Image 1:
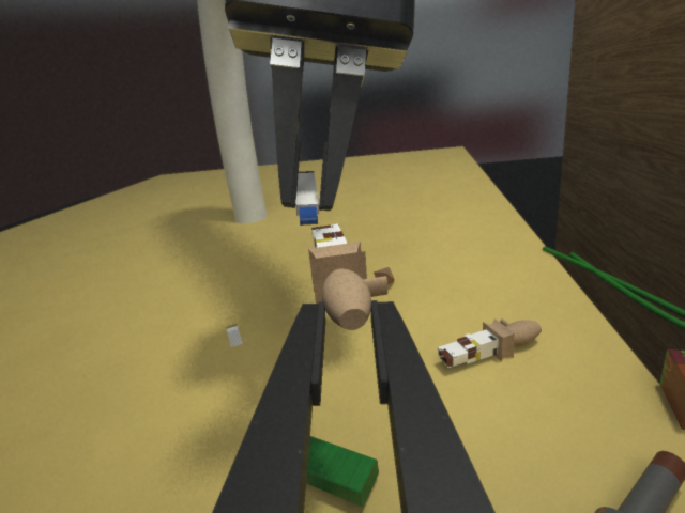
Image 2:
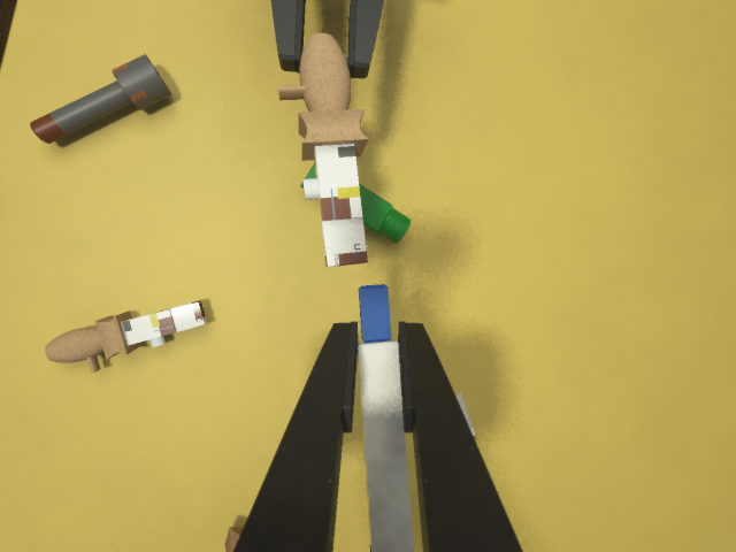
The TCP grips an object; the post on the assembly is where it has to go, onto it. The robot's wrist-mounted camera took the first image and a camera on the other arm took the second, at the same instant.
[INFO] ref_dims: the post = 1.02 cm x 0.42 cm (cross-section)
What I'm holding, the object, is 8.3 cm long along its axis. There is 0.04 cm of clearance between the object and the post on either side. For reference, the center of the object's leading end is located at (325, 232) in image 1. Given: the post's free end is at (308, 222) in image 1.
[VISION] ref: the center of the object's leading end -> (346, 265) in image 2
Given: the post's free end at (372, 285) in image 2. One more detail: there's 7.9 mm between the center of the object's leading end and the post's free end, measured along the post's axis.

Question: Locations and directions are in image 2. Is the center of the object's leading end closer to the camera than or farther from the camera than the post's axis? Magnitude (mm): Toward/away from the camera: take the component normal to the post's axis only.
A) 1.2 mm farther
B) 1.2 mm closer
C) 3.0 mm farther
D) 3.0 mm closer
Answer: C
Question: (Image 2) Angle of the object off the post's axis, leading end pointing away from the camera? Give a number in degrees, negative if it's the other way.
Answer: 2.1
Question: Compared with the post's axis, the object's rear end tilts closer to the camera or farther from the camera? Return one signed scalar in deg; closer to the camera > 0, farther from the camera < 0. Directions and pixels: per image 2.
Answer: 2.1
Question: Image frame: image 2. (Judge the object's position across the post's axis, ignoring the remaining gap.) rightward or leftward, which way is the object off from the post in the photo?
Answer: leftward
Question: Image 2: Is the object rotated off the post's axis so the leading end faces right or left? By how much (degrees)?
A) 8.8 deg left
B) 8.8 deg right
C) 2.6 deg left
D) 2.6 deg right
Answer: D
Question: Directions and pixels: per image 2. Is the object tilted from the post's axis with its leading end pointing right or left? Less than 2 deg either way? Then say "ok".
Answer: Right
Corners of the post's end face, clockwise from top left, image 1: (301, 220), (316, 219), (316, 223), (301, 224)
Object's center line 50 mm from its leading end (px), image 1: (339, 275)
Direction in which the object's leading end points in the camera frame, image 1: [-0.18, -0.39, 0.91]
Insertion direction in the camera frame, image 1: [-0.13, -0.42, 0.90]
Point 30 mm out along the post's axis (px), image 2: (366, 202)
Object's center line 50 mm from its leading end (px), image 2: (331, 129)
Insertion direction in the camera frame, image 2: [0.07, 1.00, -0.06]
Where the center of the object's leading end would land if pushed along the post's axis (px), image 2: (348, 286)
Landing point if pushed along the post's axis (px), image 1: (324, 227)
